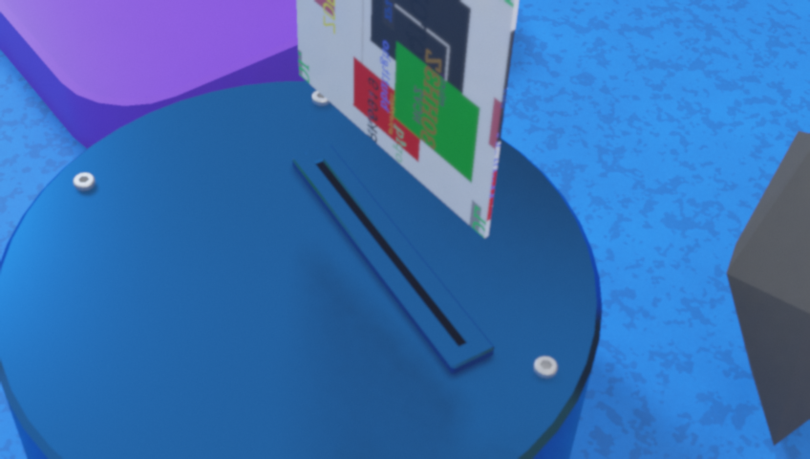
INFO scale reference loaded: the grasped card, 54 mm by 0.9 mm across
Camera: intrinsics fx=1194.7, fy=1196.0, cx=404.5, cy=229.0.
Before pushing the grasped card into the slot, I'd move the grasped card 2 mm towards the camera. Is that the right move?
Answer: No. Roll the grasped card 7.8° clockwise, as seen from its top. Then make that move, and push it straight in.
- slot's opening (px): [386, 245]
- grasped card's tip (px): [387, 150]
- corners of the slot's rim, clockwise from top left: [317, 164], [324, 161], [464, 338], [457, 342]
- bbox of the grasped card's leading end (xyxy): [303, 77, 482, 234]
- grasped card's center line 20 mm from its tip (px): [390, 64]
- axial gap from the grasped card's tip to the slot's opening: 23 mm
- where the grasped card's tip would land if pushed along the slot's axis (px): [384, 237]
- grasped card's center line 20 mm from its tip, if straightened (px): [390, 64]
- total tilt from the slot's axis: 0.0°
